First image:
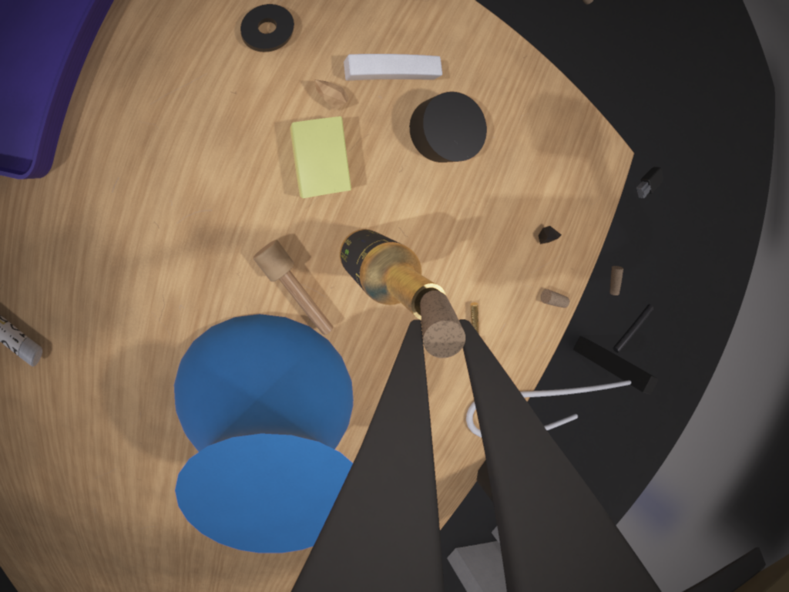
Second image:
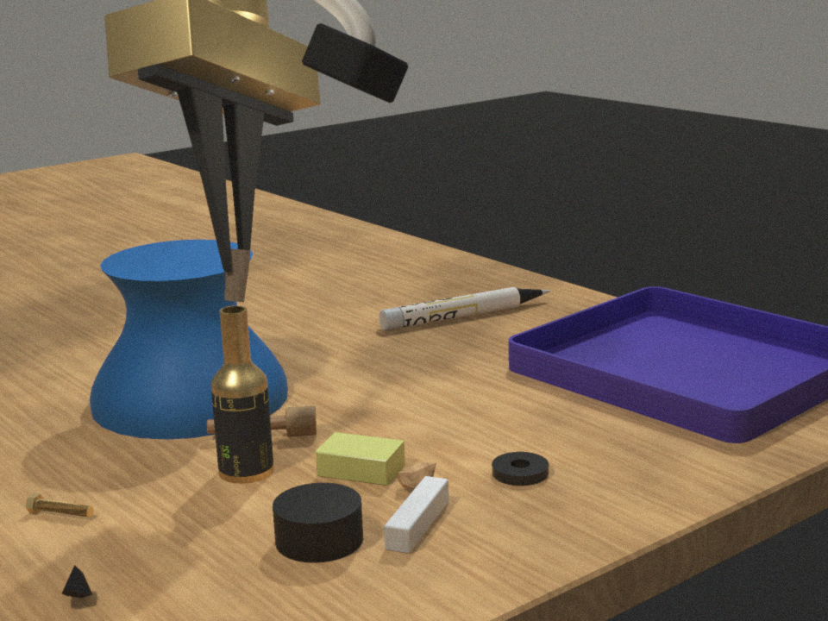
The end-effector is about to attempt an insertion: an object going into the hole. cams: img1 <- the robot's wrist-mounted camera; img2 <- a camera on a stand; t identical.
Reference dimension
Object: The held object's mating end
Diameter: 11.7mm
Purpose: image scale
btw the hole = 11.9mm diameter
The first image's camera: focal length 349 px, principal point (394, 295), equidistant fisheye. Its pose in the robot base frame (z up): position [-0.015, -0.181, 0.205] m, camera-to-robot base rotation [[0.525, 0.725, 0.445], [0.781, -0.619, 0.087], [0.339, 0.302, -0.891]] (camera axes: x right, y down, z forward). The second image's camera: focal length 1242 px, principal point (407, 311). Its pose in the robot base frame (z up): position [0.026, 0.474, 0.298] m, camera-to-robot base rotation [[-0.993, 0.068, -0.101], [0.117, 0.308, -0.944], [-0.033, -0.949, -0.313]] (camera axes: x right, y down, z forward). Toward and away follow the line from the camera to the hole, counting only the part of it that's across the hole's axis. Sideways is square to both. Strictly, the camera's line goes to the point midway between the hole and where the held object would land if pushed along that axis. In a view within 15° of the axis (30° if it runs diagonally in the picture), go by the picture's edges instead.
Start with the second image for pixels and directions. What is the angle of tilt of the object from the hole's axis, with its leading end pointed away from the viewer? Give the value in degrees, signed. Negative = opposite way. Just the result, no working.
-17
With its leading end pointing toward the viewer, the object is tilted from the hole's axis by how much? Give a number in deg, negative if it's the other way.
17
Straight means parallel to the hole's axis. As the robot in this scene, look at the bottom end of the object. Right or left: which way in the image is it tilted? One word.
left
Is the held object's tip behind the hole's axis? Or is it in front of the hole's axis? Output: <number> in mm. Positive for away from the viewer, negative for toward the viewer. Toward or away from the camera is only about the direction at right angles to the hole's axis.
-0.6
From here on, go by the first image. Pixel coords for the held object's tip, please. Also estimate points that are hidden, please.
(434, 303)
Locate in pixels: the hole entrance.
(429, 302)
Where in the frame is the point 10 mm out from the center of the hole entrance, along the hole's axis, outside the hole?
(441, 311)
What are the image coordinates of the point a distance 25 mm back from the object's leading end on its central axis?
(443, 336)
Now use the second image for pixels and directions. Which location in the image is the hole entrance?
(233, 309)
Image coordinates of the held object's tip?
(234, 301)
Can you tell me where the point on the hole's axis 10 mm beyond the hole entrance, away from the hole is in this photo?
(231, 291)
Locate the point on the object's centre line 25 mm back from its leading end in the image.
(238, 254)
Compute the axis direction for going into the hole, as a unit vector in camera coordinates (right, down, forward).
[0.03, 0.95, 0.31]
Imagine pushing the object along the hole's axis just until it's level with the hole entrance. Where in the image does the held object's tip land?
(234, 309)
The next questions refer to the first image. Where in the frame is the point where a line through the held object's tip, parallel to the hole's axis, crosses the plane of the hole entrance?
(428, 299)
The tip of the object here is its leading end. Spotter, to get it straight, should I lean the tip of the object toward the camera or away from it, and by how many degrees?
Toward the camera, 14°
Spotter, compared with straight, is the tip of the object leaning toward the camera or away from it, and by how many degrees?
Away from the camera, 14°
